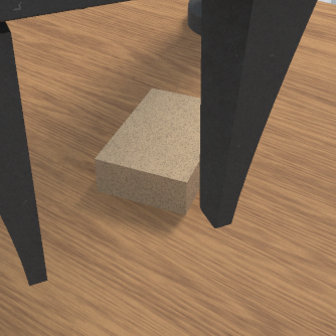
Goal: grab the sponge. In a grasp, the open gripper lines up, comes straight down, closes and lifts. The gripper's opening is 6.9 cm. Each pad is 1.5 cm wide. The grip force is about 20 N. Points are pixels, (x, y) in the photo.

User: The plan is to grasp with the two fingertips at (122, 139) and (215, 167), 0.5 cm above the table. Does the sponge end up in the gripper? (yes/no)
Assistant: yes
